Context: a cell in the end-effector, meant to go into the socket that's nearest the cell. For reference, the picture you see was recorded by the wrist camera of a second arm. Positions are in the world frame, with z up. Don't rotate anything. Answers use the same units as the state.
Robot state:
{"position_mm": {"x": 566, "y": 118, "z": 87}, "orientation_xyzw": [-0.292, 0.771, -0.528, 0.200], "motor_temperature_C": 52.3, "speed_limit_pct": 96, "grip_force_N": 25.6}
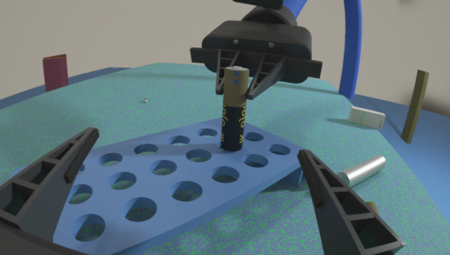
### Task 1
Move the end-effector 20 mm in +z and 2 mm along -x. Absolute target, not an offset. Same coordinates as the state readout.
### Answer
{"x": 564, "y": 118, "z": 107}
